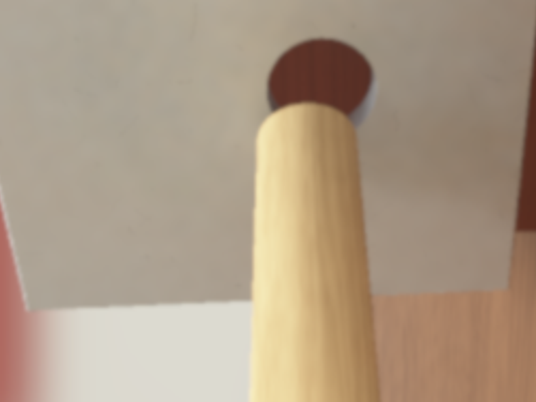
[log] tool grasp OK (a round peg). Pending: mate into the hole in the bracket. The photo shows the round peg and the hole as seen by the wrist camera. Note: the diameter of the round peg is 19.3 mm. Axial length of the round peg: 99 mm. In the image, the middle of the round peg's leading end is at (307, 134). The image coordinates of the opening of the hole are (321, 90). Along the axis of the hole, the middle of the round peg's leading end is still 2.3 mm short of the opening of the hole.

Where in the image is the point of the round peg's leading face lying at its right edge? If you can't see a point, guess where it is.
(346, 132)
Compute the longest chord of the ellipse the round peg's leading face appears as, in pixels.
78 px
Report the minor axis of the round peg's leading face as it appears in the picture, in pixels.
57 px
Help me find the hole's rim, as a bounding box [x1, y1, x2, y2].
[266, 38, 376, 140]
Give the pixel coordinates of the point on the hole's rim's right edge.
(376, 85)
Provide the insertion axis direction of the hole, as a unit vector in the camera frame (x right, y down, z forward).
[-0.05, -0.49, 0.87]
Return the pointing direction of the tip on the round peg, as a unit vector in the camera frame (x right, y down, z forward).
[-0.03, -0.72, 0.69]
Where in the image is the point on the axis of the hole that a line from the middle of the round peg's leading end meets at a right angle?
(322, 95)
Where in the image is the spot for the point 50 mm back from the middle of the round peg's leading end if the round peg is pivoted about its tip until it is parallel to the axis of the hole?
(317, 287)
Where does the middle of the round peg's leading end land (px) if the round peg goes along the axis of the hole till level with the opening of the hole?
(307, 129)
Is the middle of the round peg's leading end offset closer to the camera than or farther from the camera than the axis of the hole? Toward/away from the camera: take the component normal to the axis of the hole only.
farther
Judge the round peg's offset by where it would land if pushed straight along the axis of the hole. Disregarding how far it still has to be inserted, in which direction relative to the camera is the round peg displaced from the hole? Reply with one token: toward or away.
away
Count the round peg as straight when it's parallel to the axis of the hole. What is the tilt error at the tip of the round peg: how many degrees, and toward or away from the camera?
16° toward the camera
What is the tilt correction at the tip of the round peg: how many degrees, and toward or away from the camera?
16° away from the camera
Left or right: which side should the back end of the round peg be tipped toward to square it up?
Right
